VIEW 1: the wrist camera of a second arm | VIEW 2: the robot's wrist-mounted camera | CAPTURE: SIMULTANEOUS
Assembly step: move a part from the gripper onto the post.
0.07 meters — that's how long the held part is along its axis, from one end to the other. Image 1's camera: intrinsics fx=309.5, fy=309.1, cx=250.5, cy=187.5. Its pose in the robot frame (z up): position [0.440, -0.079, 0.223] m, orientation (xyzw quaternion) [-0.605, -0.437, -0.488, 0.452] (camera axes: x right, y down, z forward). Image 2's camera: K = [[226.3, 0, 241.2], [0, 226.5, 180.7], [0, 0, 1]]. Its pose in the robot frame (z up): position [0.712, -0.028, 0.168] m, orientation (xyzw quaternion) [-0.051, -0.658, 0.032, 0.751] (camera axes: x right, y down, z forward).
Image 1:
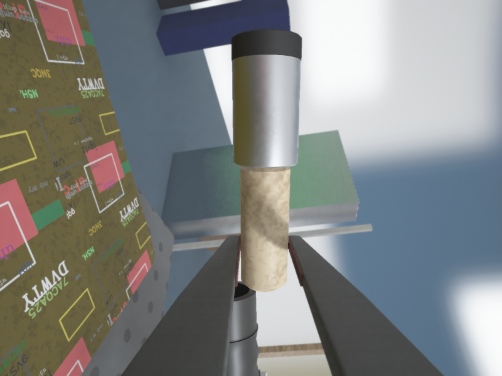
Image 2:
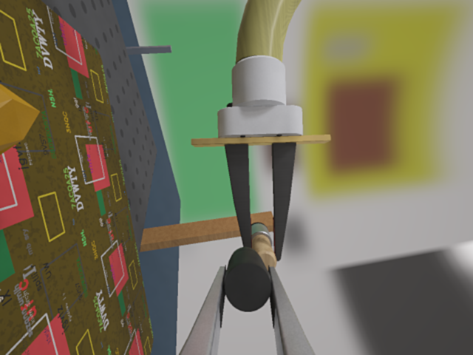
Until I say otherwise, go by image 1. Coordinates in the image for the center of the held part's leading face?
[226, 290]
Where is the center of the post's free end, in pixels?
[263, 281]
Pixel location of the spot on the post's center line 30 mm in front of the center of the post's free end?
[263, 337]
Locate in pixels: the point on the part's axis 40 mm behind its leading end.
[228, 373]
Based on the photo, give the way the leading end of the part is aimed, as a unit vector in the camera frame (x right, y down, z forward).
[-0.02, -1.00, -0.02]
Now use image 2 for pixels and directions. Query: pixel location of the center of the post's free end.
[265, 263]
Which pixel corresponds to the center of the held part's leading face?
[245, 263]
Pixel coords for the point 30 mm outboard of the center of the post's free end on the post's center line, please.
[268, 278]
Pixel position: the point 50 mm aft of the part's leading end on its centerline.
[246, 278]
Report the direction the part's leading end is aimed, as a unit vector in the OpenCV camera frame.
[-0.01, 0.15, 0.99]
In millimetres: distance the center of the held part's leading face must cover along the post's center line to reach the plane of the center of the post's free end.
3 mm
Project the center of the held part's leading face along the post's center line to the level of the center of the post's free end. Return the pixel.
[245, 261]
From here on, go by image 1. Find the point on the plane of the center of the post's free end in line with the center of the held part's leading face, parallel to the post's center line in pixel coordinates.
[225, 283]
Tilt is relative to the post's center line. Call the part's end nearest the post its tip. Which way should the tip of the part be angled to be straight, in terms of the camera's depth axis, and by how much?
Toward the camera, 11°
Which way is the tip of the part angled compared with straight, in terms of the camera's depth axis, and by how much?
Away from the camera, 11°
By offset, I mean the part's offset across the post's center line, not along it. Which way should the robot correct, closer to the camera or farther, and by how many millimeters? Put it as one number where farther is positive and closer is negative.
+1 mm
